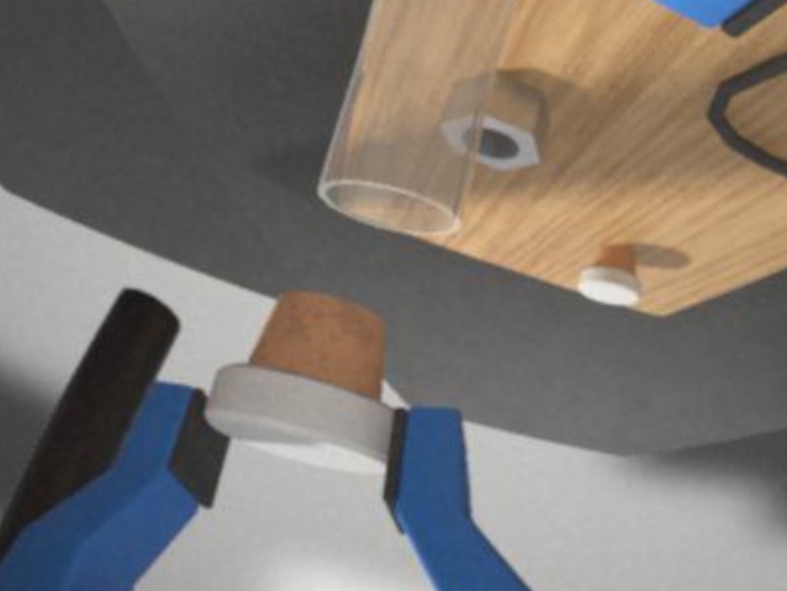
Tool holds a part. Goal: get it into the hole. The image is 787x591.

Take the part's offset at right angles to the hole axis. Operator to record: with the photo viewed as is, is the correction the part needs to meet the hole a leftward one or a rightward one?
Rightward
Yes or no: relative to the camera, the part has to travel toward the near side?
Yes
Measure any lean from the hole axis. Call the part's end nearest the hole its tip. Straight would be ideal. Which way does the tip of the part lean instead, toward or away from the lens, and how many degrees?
Away from the lens, 14°
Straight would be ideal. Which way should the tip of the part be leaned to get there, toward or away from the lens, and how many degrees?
Toward the lens, 14°
